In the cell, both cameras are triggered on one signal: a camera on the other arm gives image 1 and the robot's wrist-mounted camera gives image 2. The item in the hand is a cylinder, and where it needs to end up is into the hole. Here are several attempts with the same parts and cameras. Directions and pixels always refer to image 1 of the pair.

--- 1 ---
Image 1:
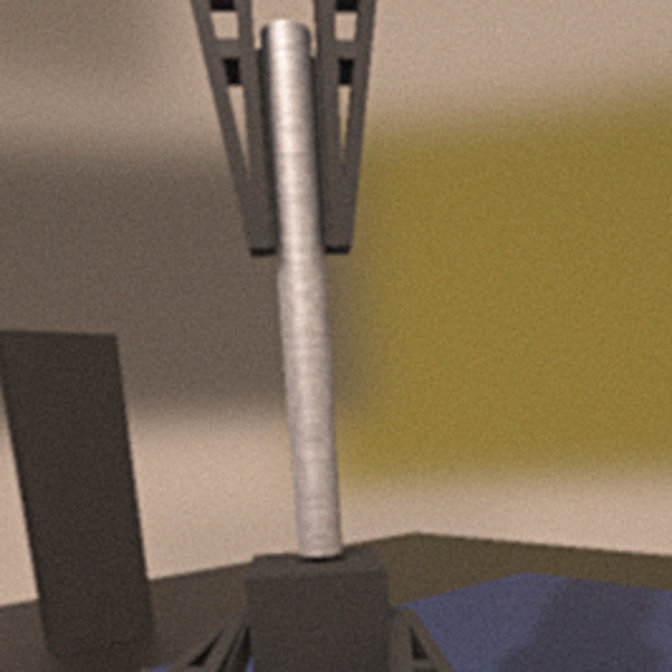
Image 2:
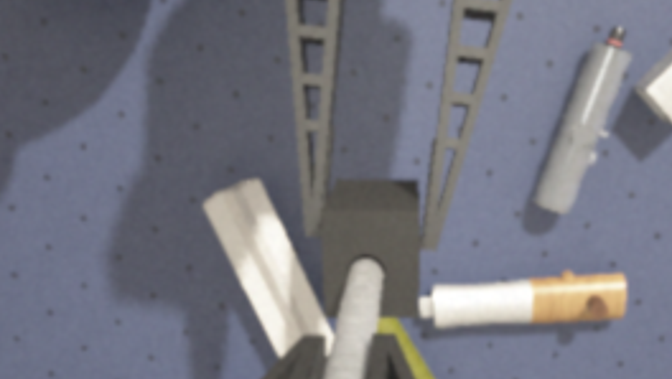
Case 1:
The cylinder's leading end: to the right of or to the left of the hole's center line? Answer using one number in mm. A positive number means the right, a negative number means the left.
0.0

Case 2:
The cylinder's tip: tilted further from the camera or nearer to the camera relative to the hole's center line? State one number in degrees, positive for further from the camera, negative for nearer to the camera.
0

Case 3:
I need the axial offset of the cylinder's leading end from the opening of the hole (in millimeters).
1.1

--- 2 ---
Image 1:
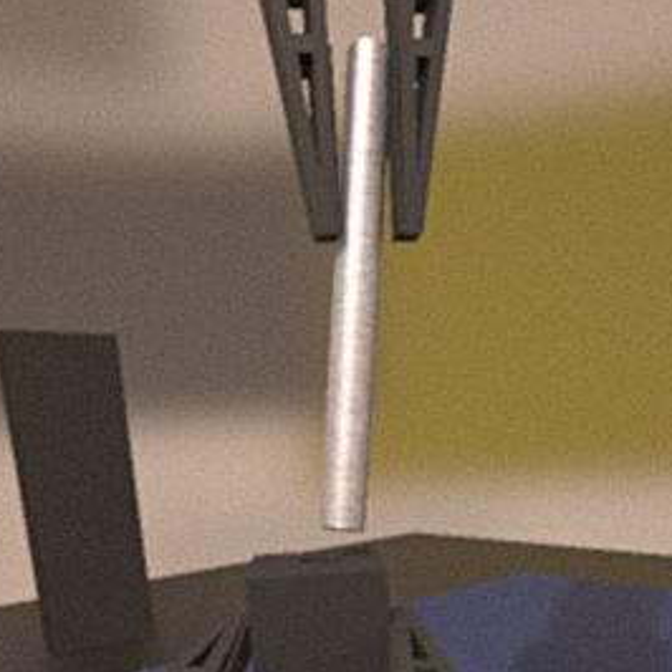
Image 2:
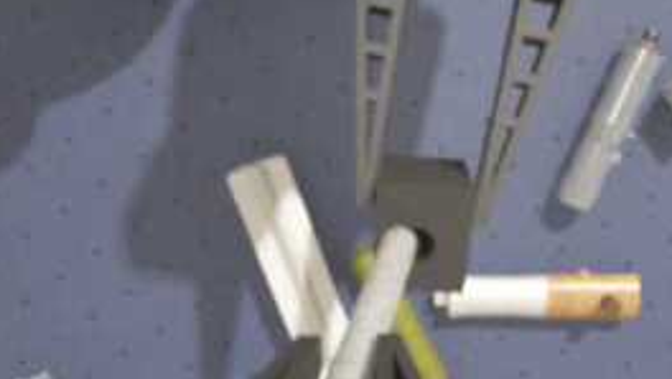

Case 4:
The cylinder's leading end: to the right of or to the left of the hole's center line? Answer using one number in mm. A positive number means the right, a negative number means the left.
+3.8

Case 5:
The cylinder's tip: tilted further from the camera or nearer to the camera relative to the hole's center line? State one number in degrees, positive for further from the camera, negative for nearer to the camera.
-10

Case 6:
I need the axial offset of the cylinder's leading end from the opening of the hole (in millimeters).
4.9

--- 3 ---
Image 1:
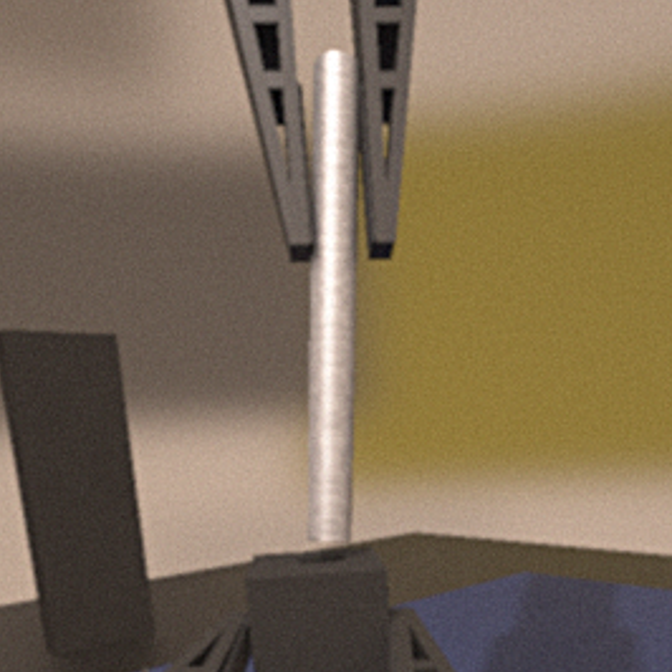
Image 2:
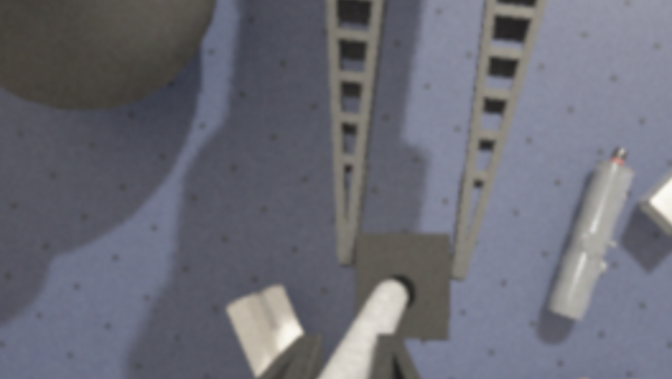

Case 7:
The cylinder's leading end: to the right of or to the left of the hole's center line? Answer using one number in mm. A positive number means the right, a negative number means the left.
+1.6

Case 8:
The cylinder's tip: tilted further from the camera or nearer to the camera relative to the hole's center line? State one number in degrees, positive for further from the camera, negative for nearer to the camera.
-9

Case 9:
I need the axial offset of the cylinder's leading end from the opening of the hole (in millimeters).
2.9

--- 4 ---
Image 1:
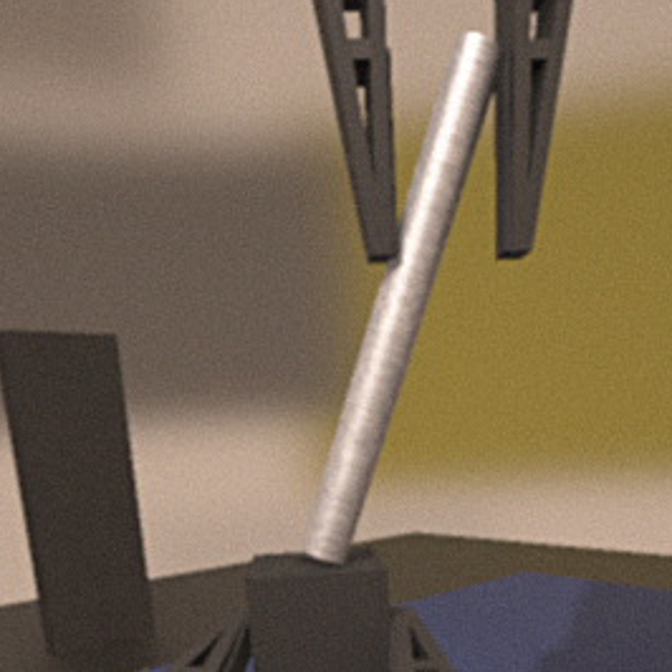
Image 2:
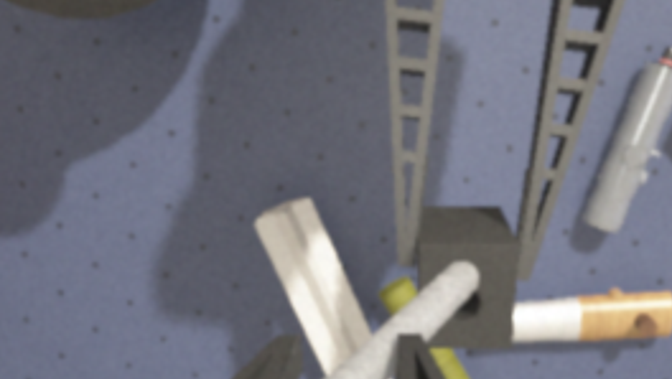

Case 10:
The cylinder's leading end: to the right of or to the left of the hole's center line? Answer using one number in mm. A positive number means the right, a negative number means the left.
+0.4

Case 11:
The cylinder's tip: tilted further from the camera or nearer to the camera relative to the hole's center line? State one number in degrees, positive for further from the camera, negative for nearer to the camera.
-2

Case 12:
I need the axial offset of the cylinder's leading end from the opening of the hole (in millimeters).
1.5

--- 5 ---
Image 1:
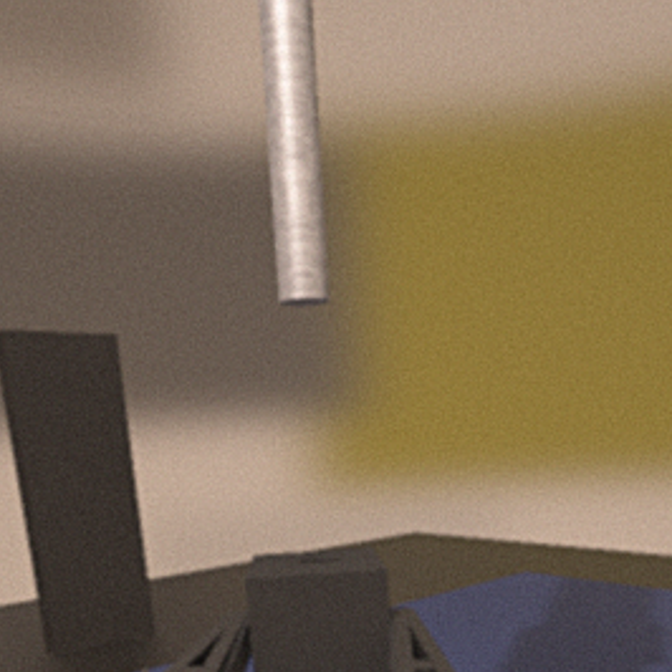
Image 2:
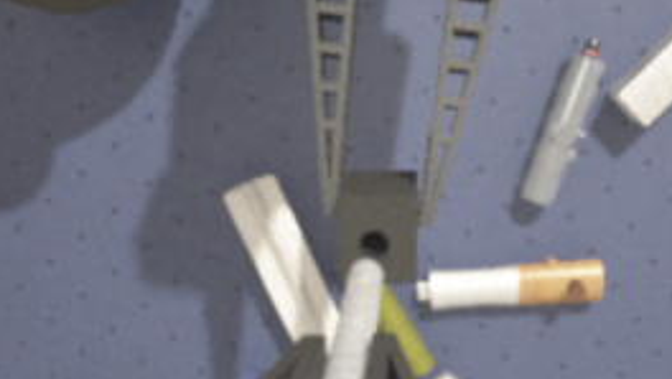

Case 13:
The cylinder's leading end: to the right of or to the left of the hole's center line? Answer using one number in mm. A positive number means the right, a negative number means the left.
+0.2

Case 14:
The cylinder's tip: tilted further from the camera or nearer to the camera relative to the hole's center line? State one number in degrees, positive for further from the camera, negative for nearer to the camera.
0

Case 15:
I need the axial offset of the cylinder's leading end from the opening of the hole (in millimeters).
38.9
